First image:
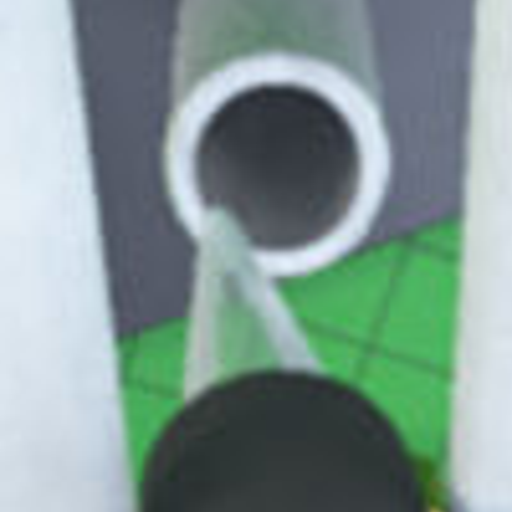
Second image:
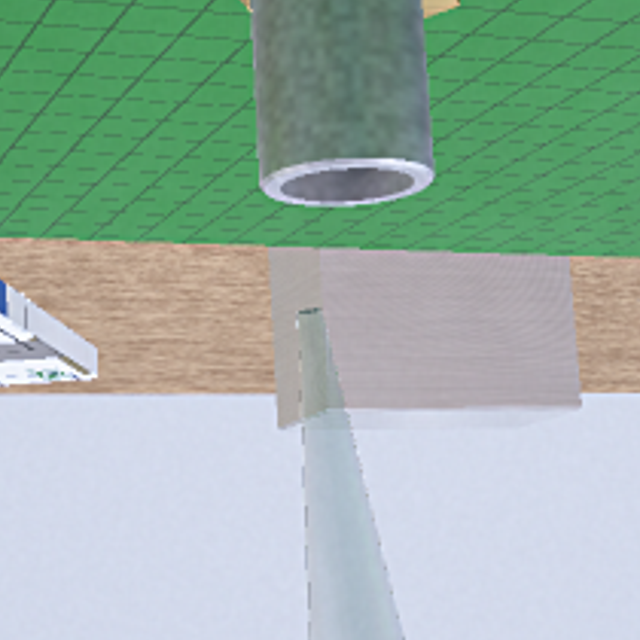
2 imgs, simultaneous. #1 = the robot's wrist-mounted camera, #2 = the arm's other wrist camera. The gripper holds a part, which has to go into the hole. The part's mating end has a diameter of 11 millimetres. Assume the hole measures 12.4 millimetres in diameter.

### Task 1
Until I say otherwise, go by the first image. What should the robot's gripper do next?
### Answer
Tilt the part's back end 5 degrees left, pivoting on its tip. Shift the part 0.41 cm right. Then guide it straight in.
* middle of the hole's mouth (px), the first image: (277, 169)
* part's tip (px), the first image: (218, 224)
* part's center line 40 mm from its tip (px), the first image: (271, 475)
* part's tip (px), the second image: (309, 311)
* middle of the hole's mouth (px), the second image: (347, 185)
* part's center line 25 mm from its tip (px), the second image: (349, 589)
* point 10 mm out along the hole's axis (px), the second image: (354, 292)
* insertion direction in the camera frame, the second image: [-0.06, -0.98, 0.21]
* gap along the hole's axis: 1.15 cm
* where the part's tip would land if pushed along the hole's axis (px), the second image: (302, 187)
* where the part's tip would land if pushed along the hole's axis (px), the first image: (220, 171)
